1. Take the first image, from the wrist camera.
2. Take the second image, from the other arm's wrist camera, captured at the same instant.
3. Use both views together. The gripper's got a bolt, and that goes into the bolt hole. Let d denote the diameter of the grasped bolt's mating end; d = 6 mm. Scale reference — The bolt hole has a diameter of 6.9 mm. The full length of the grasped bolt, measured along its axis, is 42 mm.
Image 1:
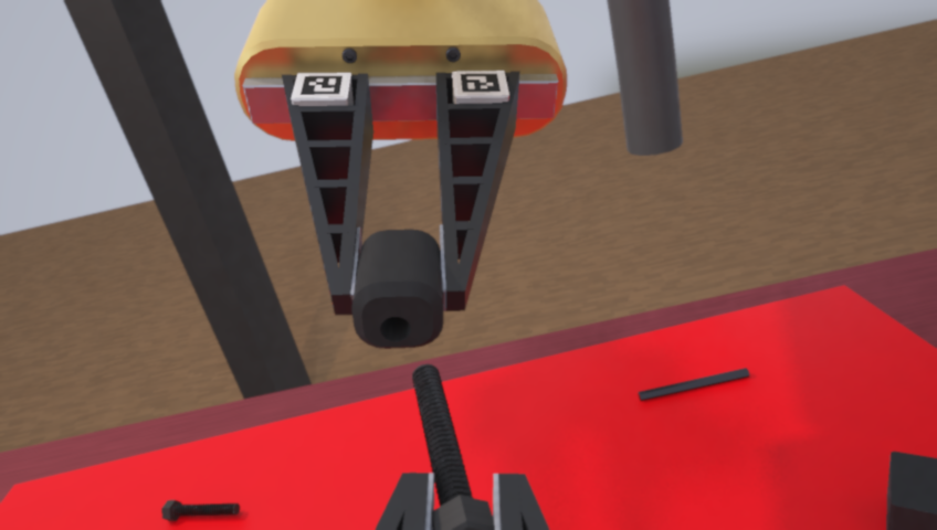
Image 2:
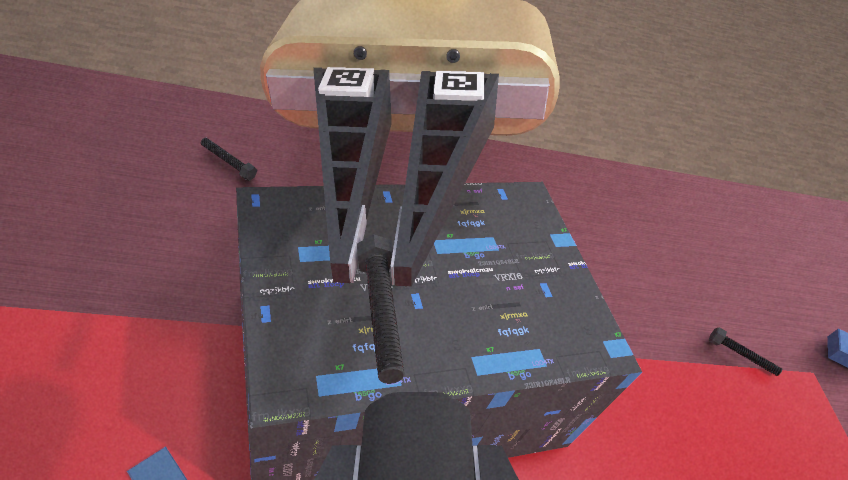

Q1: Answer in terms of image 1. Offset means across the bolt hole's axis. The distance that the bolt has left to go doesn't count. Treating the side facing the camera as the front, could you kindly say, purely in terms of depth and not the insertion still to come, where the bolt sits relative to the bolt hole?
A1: Behind it
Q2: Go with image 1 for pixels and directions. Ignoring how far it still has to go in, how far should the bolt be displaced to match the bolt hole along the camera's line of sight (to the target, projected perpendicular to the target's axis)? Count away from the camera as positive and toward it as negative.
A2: -3.0 mm
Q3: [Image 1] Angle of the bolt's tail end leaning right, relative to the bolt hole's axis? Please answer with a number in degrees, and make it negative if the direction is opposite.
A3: 9
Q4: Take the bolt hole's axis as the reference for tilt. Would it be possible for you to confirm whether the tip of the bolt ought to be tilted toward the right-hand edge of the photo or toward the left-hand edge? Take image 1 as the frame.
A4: It ought to be tilted toward the right-hand edge.
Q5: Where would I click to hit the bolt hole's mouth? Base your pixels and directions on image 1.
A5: (395, 329)
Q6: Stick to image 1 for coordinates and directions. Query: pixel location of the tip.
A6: (425, 374)
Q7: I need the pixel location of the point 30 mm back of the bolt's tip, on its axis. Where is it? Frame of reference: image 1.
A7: (452, 486)
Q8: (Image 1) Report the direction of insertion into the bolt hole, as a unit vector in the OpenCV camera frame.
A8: [-0.06, -0.51, 0.86]
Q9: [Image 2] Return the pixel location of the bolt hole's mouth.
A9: (420, 416)
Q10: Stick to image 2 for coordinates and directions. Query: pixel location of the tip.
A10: (391, 376)
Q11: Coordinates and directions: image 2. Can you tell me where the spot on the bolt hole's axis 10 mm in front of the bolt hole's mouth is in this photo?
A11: (420, 374)
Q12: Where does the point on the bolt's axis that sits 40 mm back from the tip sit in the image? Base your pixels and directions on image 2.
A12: (375, 252)
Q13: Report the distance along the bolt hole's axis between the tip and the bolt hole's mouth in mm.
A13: 11.7 mm
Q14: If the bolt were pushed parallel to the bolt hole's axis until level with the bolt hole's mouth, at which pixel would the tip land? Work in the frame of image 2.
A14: (388, 425)
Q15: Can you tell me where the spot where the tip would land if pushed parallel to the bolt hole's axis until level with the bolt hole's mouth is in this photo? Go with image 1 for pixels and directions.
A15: (425, 340)
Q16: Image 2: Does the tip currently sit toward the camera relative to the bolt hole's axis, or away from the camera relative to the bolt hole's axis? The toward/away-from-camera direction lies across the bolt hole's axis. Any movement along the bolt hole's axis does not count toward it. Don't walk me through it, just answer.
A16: away
